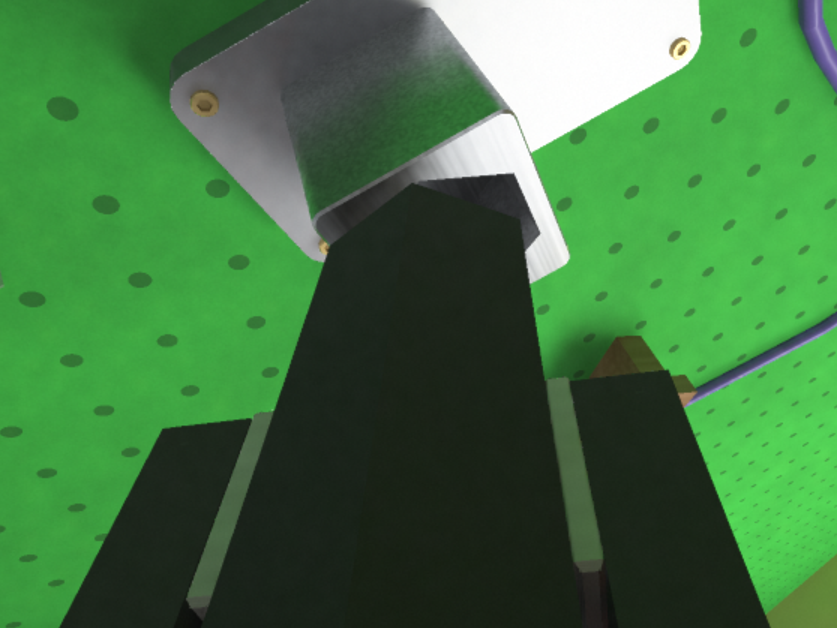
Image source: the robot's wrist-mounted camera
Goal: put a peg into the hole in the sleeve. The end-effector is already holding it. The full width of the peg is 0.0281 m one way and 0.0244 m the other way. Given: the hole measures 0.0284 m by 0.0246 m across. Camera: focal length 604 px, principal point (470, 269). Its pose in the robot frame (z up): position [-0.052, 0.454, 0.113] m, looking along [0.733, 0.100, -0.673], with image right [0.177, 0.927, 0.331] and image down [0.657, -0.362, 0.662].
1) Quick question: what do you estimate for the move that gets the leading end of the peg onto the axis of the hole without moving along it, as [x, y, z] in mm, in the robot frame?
[6.3, 5.4, 0.0]
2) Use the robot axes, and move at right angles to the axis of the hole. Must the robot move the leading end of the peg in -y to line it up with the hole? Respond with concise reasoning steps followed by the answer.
Move right ≈ 4.7 mm, along [-0.10, 1.00, 0.00]
Move away from the camera ≈ 6.8 mm, along [1.00, 0.10, 0.00]
y: 4.7 × 1.0 + 6.8 × 0.1 = 5.4 mm
Answer: no
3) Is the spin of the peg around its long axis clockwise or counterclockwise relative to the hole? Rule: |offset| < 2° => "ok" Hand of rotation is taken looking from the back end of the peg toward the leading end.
clockwise
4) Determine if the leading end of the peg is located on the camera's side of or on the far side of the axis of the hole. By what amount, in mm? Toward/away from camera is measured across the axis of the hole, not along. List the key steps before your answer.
Leading end at (434, 272), hole at (457, 244)
Gap along the axis ≈ 9.7 mm
Pushed straight in, it lands at (415, 227)
Its miss has a component of 33.1 px towards the camera
Scale that way ≈ 4.88 px/mm
Offset = 33.1 / 4.88 = 6.8 mm
Answer: camera's side, 6.8 mm
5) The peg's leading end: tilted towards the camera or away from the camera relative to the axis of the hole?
away
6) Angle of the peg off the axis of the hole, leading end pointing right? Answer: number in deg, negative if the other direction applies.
15
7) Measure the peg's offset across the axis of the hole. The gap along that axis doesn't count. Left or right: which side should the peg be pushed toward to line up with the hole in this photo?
right
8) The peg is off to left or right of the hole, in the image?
Left
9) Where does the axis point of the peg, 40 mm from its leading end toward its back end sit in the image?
(415, 559)
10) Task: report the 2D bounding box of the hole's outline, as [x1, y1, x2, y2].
[371, 173, 537, 305]
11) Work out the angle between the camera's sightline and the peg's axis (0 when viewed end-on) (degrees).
35°
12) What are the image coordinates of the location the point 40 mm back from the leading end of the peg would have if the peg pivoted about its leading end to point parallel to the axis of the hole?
(564, 568)
